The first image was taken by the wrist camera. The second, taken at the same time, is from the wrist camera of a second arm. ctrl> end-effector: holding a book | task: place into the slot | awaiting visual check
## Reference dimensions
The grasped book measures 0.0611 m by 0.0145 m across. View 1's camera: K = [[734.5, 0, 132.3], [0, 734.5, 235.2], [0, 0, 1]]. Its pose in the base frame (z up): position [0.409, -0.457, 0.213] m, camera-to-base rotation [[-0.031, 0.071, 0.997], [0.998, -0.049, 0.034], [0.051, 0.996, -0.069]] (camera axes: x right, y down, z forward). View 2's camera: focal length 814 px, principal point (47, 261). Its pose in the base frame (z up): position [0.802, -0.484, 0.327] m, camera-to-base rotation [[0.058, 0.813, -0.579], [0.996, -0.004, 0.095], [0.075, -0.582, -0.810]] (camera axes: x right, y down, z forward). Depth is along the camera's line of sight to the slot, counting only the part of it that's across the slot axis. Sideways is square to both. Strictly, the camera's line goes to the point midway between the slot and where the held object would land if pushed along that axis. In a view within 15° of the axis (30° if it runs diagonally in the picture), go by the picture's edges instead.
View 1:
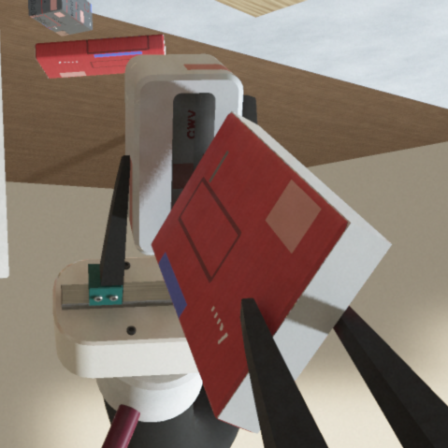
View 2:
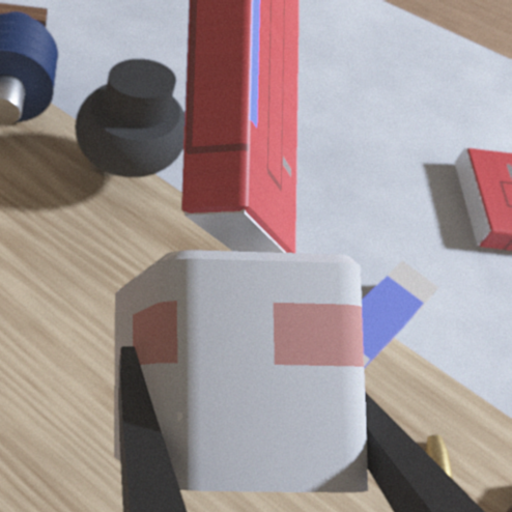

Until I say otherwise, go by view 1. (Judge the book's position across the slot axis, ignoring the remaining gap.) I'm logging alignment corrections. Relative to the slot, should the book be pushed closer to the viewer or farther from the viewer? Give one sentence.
It should be pushed closer to the viewer.
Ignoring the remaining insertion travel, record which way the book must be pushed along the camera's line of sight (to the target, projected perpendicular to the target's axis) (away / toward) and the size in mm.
Toward, 5 mm
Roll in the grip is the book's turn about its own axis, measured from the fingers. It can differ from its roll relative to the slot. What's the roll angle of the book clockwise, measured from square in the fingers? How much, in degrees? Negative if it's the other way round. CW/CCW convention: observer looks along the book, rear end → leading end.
29
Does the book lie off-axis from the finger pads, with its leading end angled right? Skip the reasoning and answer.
no
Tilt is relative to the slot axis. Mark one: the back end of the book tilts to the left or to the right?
right
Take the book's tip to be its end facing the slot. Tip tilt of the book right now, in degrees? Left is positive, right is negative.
+2°
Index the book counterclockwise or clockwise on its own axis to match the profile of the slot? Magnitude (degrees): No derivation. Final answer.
counterclockwise, 29°
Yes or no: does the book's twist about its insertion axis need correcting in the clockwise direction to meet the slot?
No
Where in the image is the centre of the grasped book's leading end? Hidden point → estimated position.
(203, 187)
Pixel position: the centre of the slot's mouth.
(192, 172)
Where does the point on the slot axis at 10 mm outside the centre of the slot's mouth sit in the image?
(196, 180)
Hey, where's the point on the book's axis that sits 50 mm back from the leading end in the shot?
(236, 238)
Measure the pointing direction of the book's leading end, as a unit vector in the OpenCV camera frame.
[-0.13, -0.39, 0.91]
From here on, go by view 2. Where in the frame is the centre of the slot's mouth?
(227, 274)
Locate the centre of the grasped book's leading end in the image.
(245, 240)
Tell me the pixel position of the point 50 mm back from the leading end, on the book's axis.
(249, 41)
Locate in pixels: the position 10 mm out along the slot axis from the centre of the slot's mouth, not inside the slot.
(226, 233)
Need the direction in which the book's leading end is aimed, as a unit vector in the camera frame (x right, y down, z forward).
[-0.06, 0.99, -0.15]
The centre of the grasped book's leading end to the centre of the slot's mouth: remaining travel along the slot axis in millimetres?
8 mm
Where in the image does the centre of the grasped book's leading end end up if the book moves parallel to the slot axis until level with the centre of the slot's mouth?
(245, 272)
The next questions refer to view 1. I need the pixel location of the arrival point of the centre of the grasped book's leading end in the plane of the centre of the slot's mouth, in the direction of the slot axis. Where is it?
(200, 181)
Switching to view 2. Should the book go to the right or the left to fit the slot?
It should go to the left.
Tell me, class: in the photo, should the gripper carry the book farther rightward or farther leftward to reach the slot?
It should carry it farther leftward.
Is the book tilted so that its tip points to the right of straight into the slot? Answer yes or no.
no
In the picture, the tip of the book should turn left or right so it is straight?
right
